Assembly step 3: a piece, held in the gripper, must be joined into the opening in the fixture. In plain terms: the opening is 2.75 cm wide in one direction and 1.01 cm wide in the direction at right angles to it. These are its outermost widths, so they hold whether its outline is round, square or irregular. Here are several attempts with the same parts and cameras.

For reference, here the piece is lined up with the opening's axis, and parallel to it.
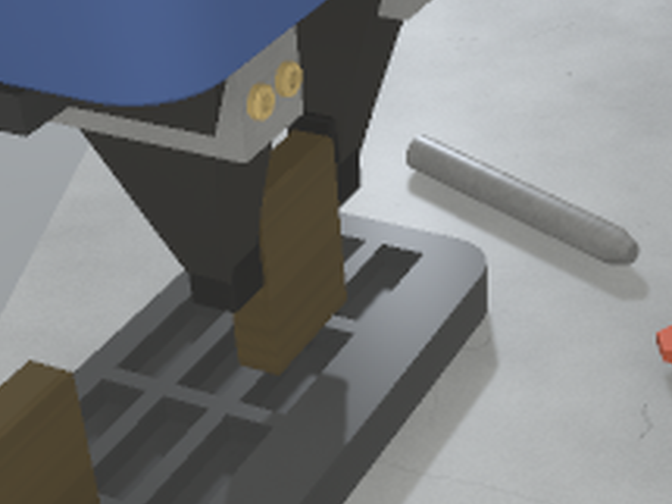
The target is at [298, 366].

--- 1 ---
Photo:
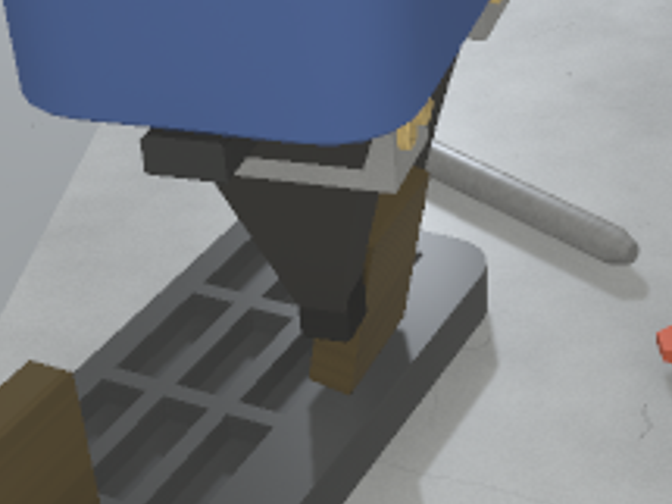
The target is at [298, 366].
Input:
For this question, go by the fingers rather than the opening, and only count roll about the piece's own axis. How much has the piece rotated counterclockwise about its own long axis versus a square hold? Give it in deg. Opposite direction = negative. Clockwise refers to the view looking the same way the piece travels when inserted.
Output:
-6

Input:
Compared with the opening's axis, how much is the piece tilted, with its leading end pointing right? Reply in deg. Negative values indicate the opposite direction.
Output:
-10

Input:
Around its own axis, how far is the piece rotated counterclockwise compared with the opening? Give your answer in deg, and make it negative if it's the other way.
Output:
+4

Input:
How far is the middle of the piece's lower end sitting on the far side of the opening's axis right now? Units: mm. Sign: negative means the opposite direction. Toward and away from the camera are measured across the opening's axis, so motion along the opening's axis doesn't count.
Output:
+2
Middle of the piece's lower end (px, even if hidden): [357, 350]

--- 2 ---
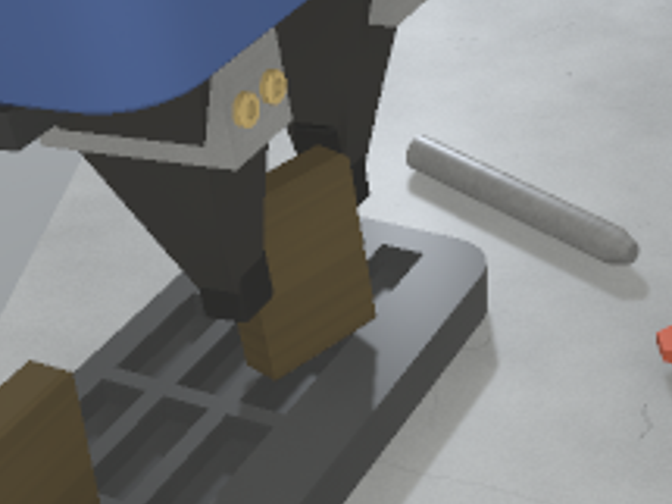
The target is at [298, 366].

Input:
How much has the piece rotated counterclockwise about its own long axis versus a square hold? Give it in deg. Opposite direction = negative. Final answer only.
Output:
-20

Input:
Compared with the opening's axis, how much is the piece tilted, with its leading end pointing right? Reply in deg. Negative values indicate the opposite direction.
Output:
+5

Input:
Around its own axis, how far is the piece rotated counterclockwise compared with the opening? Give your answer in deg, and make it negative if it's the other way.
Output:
-20

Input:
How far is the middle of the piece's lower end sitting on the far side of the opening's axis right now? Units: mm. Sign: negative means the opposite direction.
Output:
+4
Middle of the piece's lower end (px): [313, 344]

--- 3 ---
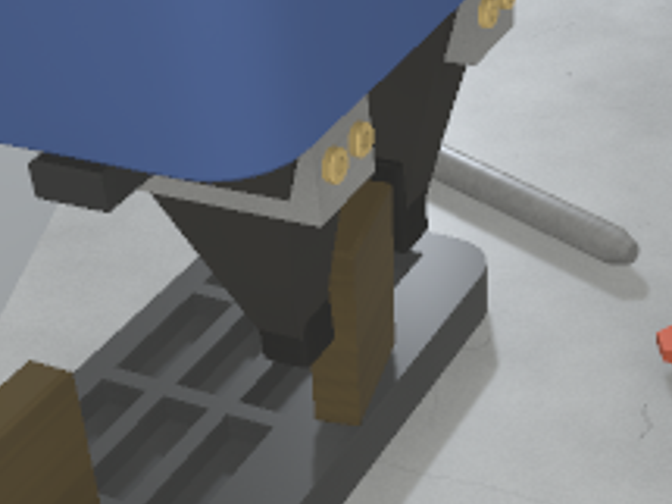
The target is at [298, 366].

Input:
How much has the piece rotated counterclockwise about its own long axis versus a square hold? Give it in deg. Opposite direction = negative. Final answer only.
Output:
+13

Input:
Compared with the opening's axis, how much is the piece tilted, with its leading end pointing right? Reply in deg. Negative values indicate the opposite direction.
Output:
-2

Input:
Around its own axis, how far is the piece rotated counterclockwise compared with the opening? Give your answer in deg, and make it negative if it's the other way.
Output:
+13

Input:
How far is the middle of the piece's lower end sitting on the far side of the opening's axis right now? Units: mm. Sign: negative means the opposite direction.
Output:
-8
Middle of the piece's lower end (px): [356, 384]

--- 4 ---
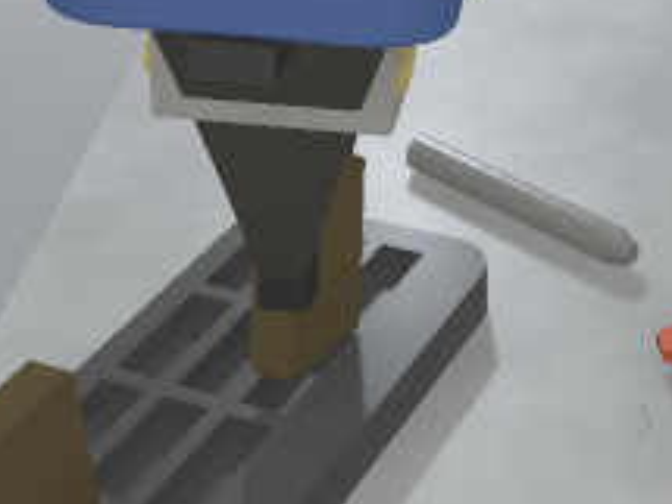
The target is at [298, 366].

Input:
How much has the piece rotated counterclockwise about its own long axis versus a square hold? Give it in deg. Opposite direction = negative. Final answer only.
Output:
-21

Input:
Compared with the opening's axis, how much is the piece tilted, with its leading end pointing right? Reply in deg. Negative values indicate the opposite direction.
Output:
-6

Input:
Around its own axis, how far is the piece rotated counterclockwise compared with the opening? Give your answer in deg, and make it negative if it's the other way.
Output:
-1

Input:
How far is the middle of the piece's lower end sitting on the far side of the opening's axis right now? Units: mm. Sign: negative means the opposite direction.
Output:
+2
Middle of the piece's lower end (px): [306, 351]

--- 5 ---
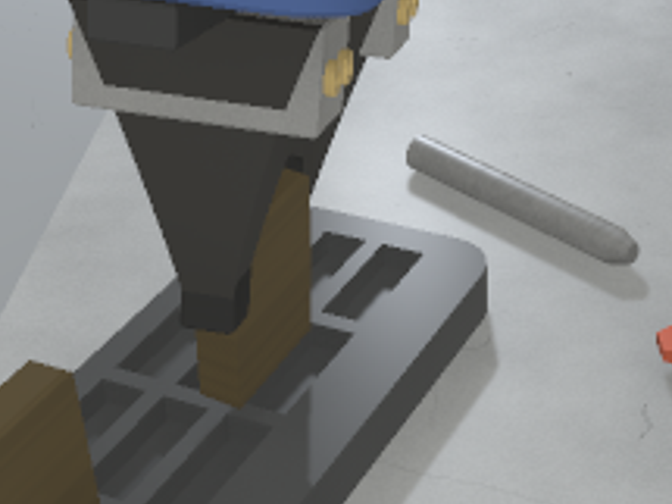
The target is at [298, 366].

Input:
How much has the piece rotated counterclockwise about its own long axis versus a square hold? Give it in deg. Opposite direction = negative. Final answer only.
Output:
-15

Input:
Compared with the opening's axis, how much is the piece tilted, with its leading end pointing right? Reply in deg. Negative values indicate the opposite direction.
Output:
-4

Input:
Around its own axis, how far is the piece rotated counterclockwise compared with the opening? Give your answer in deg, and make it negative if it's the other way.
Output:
-1

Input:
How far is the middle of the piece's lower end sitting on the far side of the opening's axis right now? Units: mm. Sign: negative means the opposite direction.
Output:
-3
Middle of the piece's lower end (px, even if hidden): [257, 363]

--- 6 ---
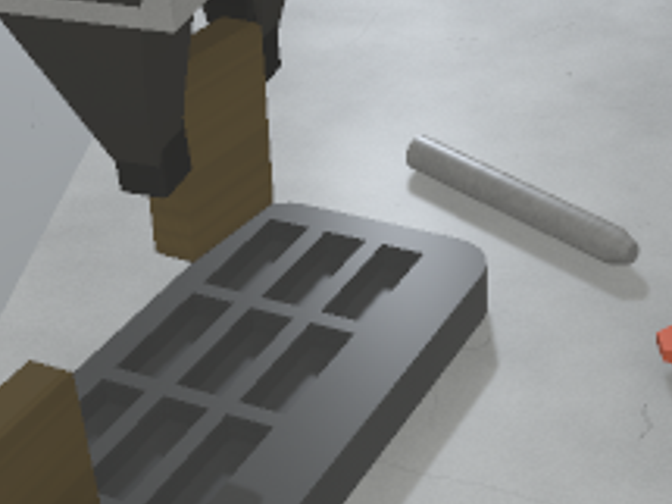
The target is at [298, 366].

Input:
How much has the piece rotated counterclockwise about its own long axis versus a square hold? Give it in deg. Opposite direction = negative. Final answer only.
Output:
-9

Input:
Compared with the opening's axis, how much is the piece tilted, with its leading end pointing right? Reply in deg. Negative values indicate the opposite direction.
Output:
-2

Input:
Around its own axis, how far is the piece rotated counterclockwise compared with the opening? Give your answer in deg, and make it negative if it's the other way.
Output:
-2

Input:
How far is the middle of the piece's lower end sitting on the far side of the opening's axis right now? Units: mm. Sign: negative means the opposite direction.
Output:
+9
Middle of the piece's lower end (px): [216, 230]

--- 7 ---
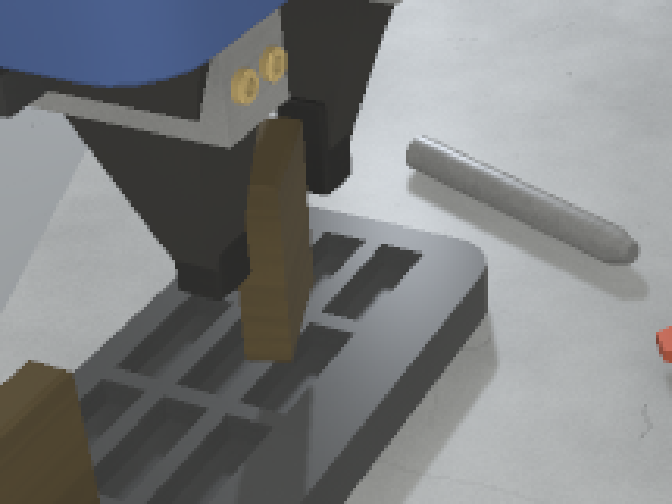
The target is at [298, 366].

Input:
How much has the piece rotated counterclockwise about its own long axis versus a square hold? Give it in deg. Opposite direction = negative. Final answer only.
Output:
+20

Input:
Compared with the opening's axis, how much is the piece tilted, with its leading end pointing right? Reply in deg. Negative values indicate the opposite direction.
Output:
-1

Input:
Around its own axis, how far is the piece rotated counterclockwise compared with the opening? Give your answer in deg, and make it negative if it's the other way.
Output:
+20

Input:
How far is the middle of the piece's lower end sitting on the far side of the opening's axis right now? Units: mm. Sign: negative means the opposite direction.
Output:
+1
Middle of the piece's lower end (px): [281, 323]
